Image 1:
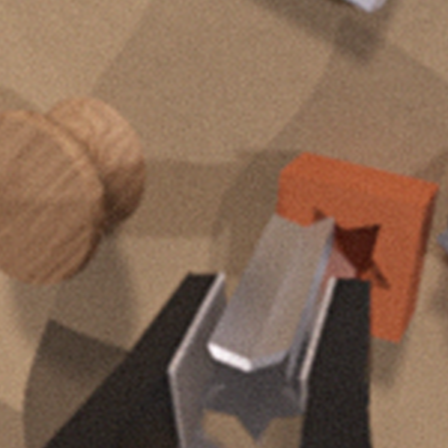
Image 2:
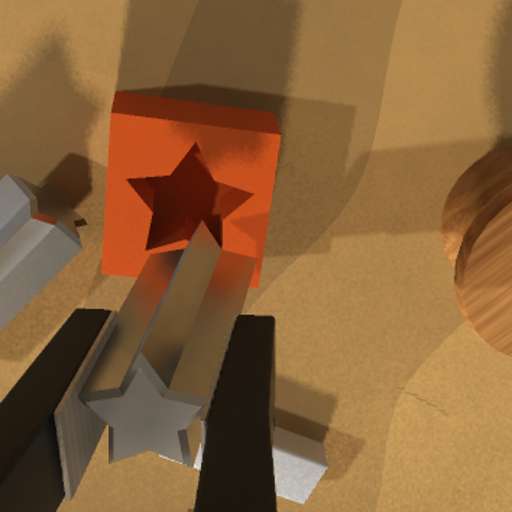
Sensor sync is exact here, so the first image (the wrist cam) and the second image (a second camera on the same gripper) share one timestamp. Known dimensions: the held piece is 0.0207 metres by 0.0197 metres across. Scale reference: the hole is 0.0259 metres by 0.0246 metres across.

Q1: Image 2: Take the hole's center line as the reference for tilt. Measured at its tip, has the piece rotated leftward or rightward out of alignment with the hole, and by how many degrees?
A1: Rightward, 11°
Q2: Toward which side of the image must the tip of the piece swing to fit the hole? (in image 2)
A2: Left
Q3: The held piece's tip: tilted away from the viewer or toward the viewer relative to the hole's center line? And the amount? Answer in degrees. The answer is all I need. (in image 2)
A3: 2° away
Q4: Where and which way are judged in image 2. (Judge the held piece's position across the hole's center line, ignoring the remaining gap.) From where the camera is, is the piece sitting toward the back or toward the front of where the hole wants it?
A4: back
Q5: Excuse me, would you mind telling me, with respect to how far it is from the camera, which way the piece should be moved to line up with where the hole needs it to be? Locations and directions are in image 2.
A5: Nearer the camera
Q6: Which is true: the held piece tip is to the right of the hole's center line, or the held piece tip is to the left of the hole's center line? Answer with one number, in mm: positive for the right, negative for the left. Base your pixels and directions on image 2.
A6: 2.7
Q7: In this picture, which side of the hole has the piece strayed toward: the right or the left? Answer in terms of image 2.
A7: It has strayed toward the right.
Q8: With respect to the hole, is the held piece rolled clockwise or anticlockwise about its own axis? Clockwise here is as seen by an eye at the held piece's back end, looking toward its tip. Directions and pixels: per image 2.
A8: Anticlockwise
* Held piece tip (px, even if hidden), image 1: (306, 251)
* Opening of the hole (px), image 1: (340, 259)
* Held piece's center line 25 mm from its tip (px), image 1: (284, 309)
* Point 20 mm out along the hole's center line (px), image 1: (310, 297)
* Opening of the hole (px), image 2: (189, 205)
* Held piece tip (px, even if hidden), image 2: (205, 270)
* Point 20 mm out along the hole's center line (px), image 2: (190, 246)
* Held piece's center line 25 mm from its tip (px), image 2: (181, 329)
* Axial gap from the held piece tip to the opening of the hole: 14.6 mm
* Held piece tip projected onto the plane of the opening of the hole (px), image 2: (203, 239)
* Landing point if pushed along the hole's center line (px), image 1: (329, 226)
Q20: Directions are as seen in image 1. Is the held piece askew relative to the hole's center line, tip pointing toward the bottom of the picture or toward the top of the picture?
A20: Up
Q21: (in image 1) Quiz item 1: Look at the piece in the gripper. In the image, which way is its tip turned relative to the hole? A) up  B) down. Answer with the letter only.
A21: A
